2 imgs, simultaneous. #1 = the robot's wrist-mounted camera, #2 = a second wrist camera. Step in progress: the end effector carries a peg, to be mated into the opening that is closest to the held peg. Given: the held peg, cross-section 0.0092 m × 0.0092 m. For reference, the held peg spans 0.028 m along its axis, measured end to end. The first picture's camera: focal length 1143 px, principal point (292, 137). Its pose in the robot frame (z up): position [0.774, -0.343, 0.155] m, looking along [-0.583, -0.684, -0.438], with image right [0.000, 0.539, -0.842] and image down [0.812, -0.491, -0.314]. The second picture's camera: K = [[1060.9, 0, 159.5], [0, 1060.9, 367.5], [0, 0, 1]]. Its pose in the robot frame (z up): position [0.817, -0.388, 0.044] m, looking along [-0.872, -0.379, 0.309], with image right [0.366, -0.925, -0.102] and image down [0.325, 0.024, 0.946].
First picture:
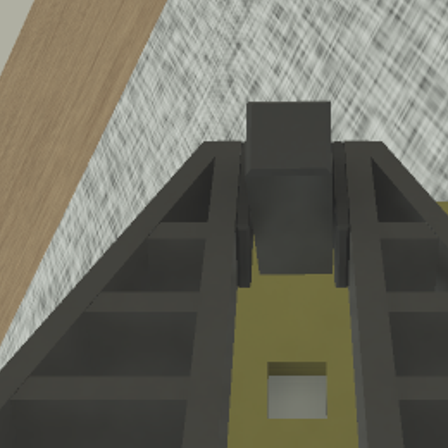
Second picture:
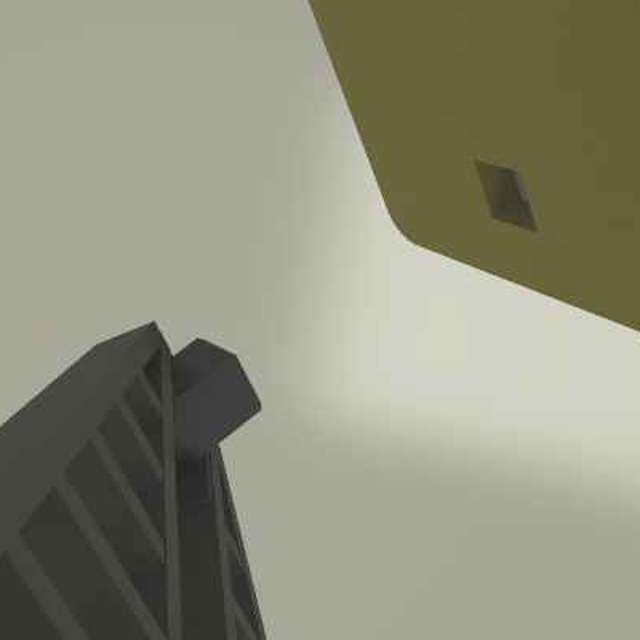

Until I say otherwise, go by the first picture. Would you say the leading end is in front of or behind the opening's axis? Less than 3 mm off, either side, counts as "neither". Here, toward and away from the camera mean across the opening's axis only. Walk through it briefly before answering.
The first picture: leading end at (295, 243), opening at (297, 389)
The second picture: leading end at (232, 370), opening at (505, 195)
Let g be the gap along the axis, d the offset away from the first picture's camera, and s the offset to the right in the first picture
s ≈ 0.2 mm
In the first picture it looks 18.5 mm out along the axis: 0.39 g + 0.92 d = 18.5
In the second picture it looks 40.0 mm out along the axis: 0.88 g + 0.41 d - 0.24 s = 40.0
Solving: g = 45.0 mm, d = 1.0 mm
=> neither

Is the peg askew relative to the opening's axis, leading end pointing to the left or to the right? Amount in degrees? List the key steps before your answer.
Leading end at (295, 243)
20 mm back along its center line: (290, 171)
If it were straight, that would be at (294, 154)
The difference has a component of 3.7 px to the left
At about 8.76 px/mm, that's 3.7 / 8.76 = 0.4 mm
Its back end leans asin(0.4 / 20) = 1° that way, so its leading end points to the right
=> right, 1 degree

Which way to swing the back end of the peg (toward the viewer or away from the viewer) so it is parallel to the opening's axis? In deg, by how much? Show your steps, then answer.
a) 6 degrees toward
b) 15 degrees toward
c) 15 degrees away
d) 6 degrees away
If it were straight, the peg would be seen about 30° from end-on
It's seen about 24° from end-on
Its back end leans 30 - 24 = 6° toward the viewer, so its leading end points away from the viewer
=> d
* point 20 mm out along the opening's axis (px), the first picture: (296, 334)
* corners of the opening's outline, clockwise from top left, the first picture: (267, 362), (326, 361), (327, 418), (266, 418)
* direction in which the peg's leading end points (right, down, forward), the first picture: [0.03, 0.49, 0.87]
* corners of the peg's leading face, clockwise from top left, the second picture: (204, 339), (236, 354), (260, 402), (229, 385)
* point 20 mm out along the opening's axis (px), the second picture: (389, 272)
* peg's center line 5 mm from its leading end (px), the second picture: (203, 393)
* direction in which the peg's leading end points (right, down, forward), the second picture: [0.77, -0.59, 0.24]
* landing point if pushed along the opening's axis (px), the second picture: (501, 193)
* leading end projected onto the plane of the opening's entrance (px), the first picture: (298, 385)

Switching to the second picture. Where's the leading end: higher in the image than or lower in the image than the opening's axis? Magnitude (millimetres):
higher, 0.5 mm
